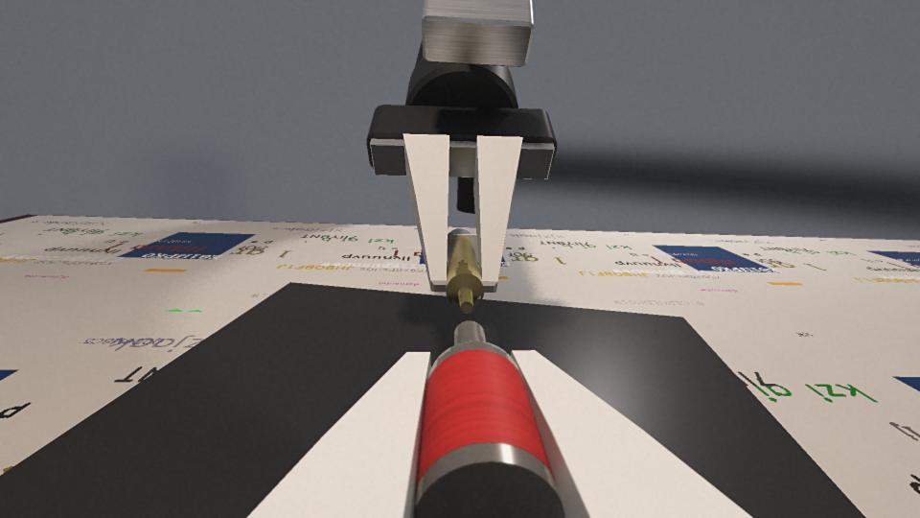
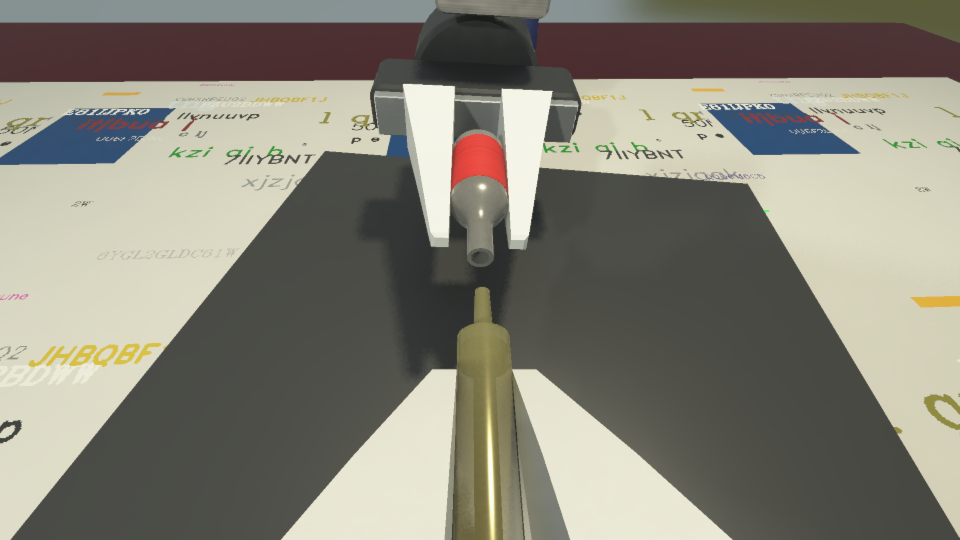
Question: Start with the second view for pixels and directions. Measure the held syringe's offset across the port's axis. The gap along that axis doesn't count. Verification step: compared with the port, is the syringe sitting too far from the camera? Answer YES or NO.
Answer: NO
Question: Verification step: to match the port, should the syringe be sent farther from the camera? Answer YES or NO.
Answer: YES
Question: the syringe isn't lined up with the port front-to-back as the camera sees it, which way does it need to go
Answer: back, away from the camera
